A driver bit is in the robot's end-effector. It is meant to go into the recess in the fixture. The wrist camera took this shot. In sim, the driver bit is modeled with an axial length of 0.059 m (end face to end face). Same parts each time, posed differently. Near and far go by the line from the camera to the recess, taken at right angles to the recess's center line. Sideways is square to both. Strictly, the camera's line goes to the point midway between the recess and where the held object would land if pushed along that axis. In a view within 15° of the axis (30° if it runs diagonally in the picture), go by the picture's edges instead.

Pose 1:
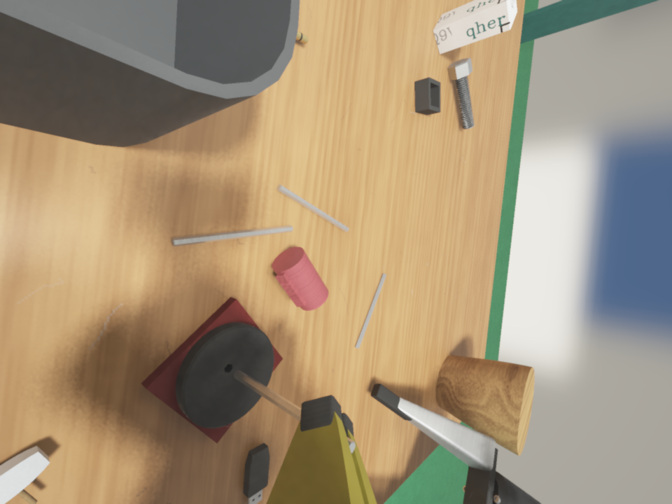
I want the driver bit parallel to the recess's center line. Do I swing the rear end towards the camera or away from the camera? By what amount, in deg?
0°
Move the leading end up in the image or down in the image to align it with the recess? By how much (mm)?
0.0 mm
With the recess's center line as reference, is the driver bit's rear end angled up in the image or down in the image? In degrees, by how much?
0°
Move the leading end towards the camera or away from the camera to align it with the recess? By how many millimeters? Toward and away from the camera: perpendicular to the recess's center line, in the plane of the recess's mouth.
0.0 mm

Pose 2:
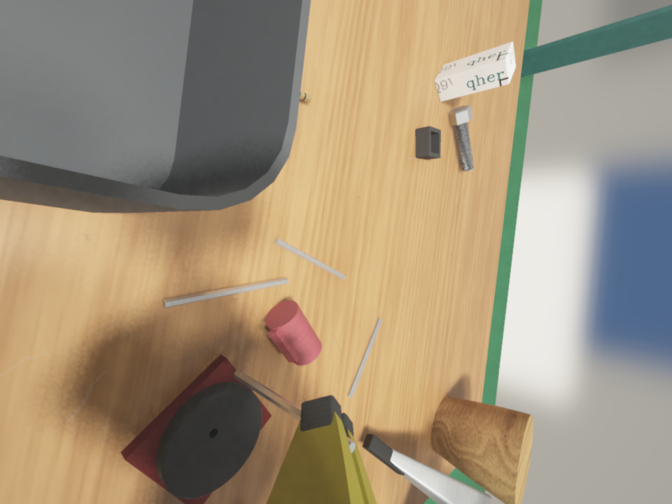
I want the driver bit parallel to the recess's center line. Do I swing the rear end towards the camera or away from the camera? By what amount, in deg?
1° towards
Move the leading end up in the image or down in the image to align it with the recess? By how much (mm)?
20.8 mm down
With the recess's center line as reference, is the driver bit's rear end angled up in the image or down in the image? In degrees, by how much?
0°

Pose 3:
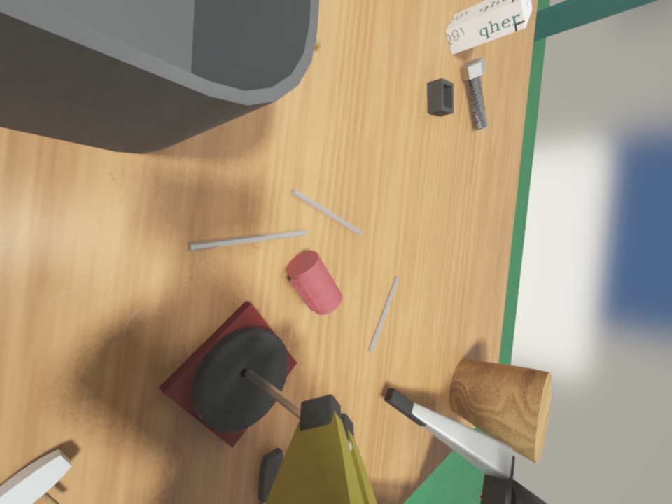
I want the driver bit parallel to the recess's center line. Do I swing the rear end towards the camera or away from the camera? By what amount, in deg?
4° away
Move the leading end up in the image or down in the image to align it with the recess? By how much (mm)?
0.9 mm down
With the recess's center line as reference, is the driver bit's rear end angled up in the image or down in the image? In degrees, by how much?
2° down
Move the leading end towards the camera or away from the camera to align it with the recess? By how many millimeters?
0.9 mm towards

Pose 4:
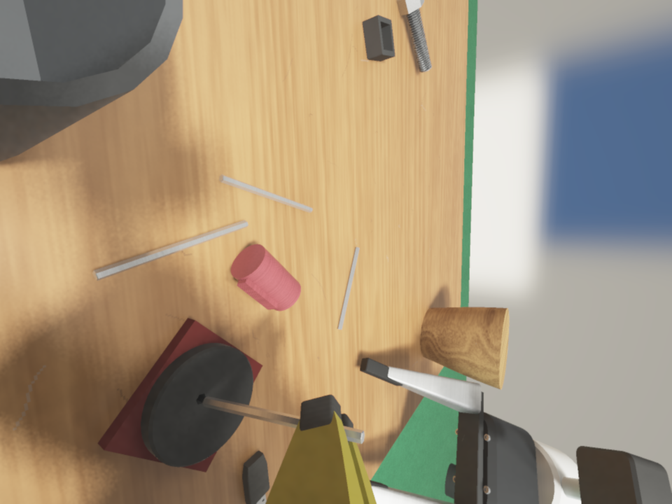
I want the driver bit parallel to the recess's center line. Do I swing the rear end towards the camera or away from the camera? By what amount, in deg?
6° towards
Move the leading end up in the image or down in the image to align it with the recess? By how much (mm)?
0.1 mm down
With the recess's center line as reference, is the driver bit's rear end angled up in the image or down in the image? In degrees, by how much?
11° up
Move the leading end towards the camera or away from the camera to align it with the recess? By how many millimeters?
1.3 mm away

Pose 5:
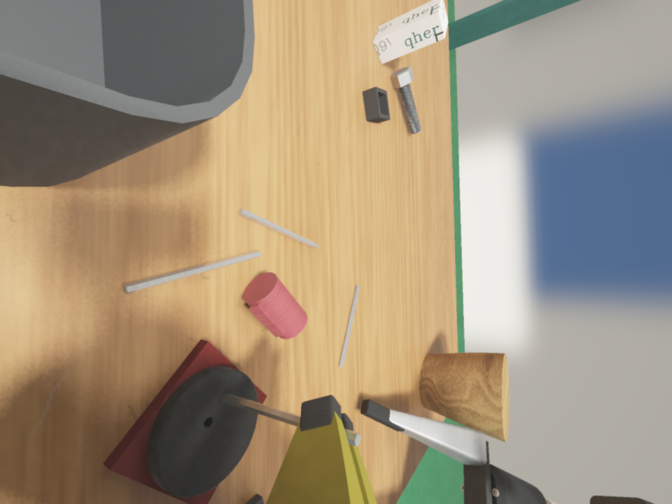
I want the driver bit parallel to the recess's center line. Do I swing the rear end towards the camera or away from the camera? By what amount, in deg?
1° away
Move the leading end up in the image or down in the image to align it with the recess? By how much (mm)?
9.2 mm down
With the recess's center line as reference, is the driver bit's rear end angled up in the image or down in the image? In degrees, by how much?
1° up
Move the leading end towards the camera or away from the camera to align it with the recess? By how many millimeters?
1.7 mm towards

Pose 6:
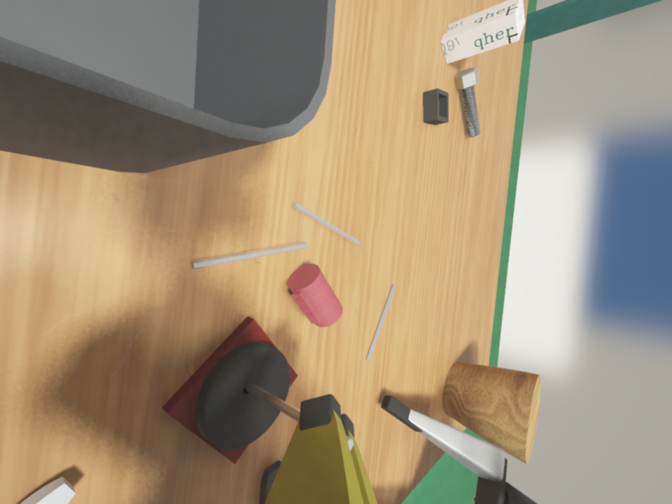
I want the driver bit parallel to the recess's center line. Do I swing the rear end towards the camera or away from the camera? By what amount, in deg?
10° away
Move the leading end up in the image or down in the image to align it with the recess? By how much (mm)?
1.3 mm down
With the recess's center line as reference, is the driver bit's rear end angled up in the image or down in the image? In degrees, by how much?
1° up

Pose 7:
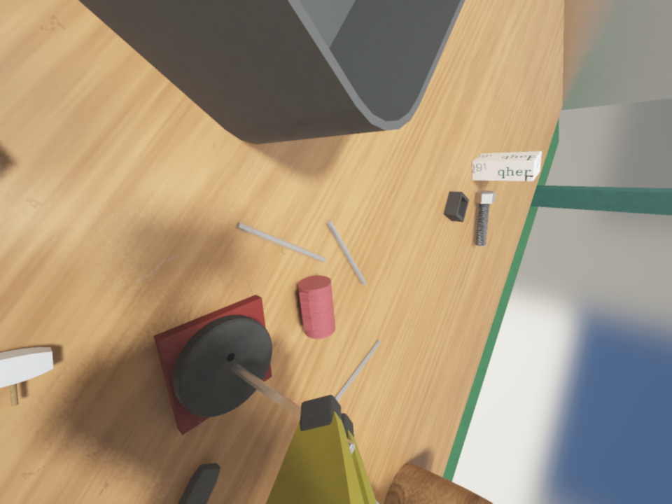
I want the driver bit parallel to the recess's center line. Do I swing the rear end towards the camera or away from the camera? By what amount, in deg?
0°
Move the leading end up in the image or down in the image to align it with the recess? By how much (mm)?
2.0 mm up
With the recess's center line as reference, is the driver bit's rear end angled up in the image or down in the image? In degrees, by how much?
3° up
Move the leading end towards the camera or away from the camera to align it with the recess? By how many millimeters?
1.2 mm away
